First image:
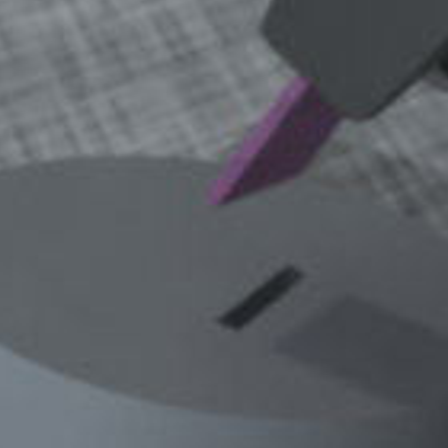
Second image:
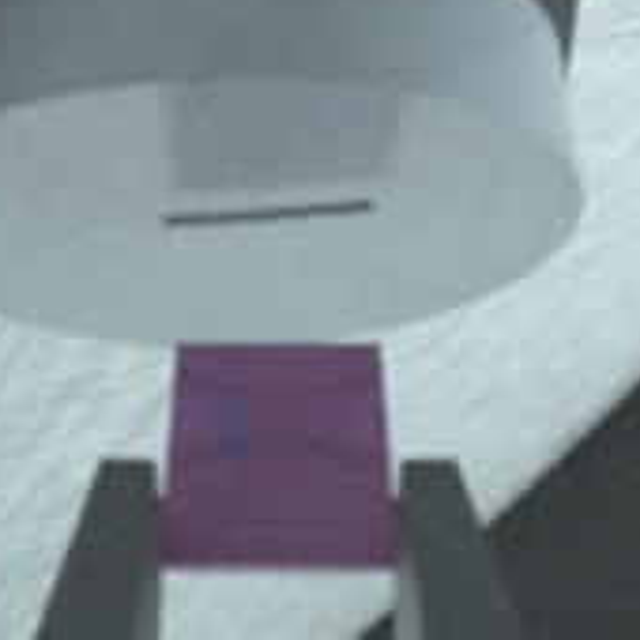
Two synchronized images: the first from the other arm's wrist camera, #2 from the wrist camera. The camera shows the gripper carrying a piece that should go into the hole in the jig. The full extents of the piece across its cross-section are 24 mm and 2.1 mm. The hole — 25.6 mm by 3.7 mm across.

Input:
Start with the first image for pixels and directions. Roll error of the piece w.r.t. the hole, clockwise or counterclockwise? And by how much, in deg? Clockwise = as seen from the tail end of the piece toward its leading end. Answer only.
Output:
6° clockwise

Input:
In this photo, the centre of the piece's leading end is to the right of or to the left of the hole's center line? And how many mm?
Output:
4 mm left

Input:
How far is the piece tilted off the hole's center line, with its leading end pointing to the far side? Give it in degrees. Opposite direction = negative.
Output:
10

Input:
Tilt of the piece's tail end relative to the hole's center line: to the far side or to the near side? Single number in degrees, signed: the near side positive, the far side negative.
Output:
10

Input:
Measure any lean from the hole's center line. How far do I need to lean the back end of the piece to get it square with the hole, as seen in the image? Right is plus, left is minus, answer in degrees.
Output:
-24°

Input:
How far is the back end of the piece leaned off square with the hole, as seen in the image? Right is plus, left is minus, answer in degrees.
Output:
24°

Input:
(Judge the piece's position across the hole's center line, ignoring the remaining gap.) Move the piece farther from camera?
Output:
No

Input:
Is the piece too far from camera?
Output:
Yes
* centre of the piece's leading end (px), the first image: (254, 186)
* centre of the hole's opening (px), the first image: (265, 295)
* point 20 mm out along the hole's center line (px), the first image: (289, 166)
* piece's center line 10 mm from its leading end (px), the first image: (293, 135)
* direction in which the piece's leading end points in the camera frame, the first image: [-0.55, 0.72, 0.41]
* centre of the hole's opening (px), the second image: (266, 214)
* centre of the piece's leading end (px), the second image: (278, 347)
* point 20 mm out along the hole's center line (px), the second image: (273, 372)
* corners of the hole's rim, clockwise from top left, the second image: (158, 216), (373, 199), (374, 211), (163, 227)
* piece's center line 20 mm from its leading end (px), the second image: (278, 479)
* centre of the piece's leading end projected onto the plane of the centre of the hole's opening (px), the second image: (273, 228)
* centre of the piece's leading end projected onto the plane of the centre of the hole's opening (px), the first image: (236, 286)
